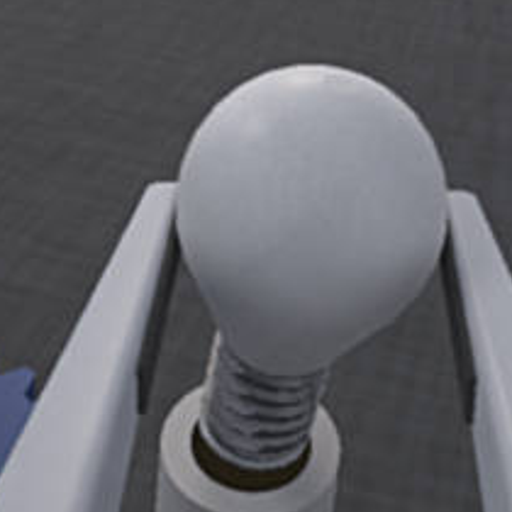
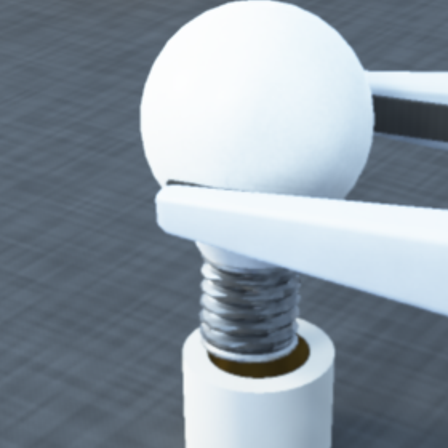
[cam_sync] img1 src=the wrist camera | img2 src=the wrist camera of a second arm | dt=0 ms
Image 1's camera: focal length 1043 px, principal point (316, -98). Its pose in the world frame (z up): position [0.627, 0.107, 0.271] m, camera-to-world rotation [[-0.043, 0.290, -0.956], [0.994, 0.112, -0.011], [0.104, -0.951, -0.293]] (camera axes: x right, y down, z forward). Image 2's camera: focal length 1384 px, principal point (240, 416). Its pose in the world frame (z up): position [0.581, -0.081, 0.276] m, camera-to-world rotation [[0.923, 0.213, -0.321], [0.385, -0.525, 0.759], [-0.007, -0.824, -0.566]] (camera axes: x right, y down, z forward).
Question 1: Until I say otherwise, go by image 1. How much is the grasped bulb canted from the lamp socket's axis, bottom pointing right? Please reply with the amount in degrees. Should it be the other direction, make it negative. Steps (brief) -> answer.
Bottom at (253, 425)
50 mm back along its center line: (331, 127)
If it were straight, that would be at (285, 121)
The difference has a component of 46.1 px right
At about 7.58 px/mm, that's 46.1 / 7.58 = 6.1 mm
Its back end leans asin(6.1 / 50) = 7° that way, so its bottom points left
Answer: -7

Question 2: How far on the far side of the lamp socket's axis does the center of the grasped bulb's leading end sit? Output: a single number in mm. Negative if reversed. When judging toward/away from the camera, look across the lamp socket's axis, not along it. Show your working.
Image 1: bottom at (253, 425), lamp socket at (251, 442)
Image 2: bottom at (248, 343), lamp socket at (258, 350)
Let g be the gap along the axis, d the offset away from image 1's camera, and s the offset to the right in image 1
s ≈ 0.0 mm
In image 1 it looks 2.1 mm out along the axis: 0.71 g + 0.7 d = 2.1
In image 2 it looks -1.8 mm across the axis (right is positive): -0.93 d + 0.36 s = -1.8
Solving: g = 1.0 mm, d = 1.9 mm
Answer: +1.9

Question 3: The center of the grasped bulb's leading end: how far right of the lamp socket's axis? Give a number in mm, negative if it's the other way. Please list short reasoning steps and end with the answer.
Bottom at (253, 425), lamp socket at (251, 442)
Gap along the axis ≈ 1.1 mm
Pushed straight in, it lands at (252, 431)
Its miss has a component of 0.2 px right
Scale that way ≈ 6.88 px/mm
Offset = 0.2 / 6.88 = 0.0 mm
Answer: 0.0

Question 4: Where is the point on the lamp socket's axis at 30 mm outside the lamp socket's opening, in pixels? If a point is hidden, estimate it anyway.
(270, 265)

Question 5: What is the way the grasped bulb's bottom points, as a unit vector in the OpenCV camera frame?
[-0.22, 0.93, 0.29]

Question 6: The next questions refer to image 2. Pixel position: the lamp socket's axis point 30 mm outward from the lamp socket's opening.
(258, 189)

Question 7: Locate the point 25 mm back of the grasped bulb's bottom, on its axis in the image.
(254, 202)

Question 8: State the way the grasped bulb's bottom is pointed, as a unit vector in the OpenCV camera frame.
[-0.03, 0.88, 0.47]

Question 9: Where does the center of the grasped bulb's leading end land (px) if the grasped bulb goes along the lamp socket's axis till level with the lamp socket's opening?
(248, 348)
